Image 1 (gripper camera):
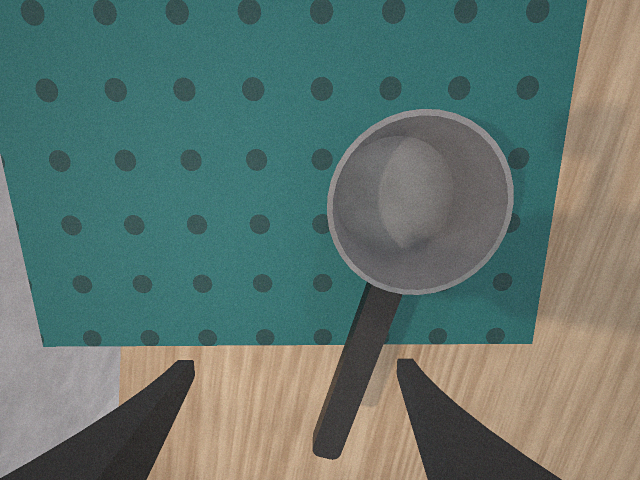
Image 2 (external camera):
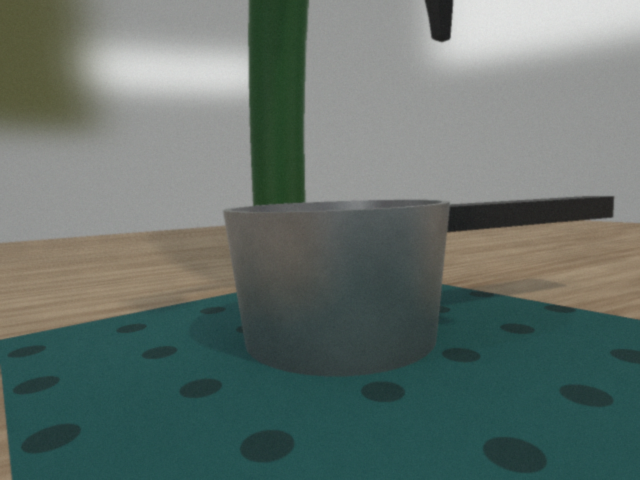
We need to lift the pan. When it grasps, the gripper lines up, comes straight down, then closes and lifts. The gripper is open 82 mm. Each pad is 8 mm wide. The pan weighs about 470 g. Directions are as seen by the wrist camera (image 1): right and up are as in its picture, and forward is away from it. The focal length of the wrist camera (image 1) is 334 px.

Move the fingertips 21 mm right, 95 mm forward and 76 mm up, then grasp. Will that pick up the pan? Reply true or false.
true
